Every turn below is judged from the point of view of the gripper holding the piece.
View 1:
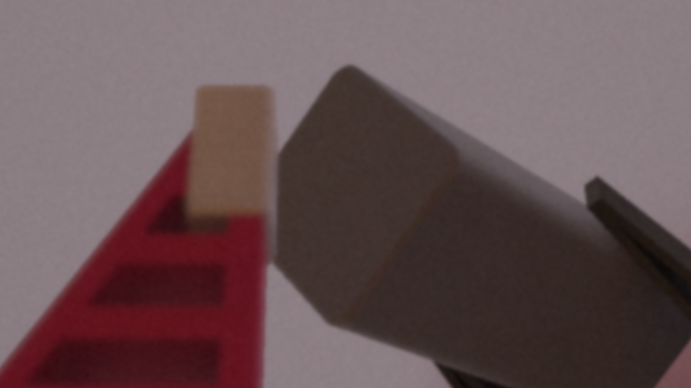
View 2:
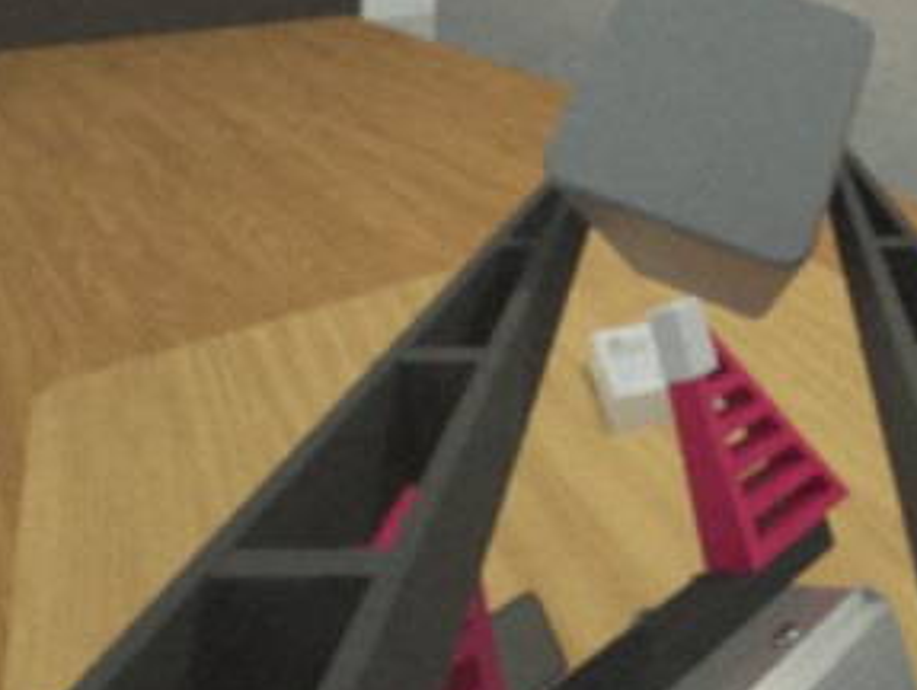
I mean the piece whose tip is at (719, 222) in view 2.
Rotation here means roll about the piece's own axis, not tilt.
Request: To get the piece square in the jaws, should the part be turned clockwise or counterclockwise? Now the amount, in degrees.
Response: 20 degrees counterclockwise
